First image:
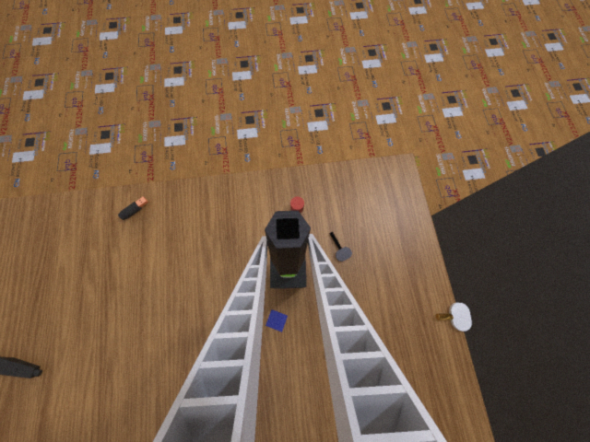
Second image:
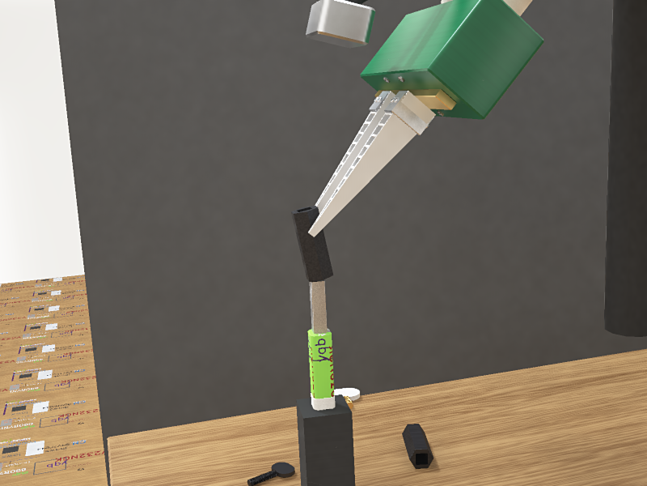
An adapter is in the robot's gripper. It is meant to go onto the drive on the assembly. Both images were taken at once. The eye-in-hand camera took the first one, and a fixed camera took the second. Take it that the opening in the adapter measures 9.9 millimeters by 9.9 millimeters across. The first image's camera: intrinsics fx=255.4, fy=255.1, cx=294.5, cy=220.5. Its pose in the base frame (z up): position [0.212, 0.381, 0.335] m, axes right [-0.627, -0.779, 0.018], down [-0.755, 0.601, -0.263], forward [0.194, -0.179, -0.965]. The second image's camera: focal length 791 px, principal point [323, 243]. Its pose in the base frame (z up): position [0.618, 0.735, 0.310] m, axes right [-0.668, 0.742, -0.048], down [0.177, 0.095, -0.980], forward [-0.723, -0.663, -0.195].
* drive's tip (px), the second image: [316, 280]
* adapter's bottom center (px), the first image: [287, 260]

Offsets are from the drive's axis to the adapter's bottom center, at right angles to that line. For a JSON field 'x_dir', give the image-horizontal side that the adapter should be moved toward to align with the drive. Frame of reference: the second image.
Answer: left

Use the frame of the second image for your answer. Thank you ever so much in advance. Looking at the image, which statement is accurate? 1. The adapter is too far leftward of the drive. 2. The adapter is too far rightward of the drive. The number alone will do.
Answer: 2
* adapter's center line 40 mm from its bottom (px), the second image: [307, 221]
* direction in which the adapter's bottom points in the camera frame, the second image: [0.22, 0.95, 0.21]
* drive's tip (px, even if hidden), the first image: [287, 256]
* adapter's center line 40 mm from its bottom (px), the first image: [287, 236]
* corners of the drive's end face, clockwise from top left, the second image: [309, 279], [322, 277], [324, 280], [311, 282]
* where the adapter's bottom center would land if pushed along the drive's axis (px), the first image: [287, 260]
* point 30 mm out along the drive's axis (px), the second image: [314, 237]
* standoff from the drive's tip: 1.7 mm

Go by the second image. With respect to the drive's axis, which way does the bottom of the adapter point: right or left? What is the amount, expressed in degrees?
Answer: right, 10°

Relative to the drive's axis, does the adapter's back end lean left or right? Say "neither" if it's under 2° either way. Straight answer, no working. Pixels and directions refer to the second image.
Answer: left
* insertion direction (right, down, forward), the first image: [-0.02, 0.26, 0.96]
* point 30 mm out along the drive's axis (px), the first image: [286, 249]
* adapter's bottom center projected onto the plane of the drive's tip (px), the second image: [320, 279]
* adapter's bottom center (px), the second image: [320, 277]
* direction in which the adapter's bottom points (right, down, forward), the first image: [-0.02, 0.43, 0.90]
